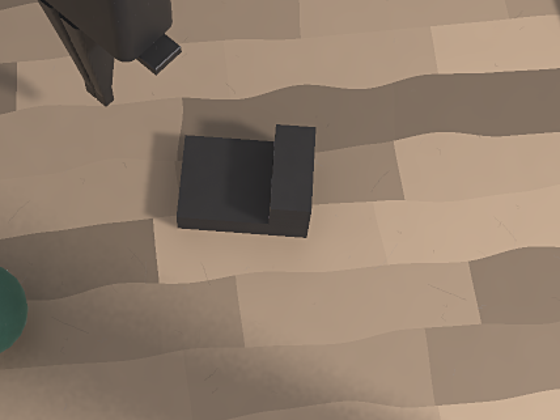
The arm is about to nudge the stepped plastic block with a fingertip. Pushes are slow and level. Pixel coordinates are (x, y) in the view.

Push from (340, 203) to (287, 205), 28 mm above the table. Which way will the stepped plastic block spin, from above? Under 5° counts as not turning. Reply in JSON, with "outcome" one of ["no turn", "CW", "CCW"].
{"outcome": "CW"}
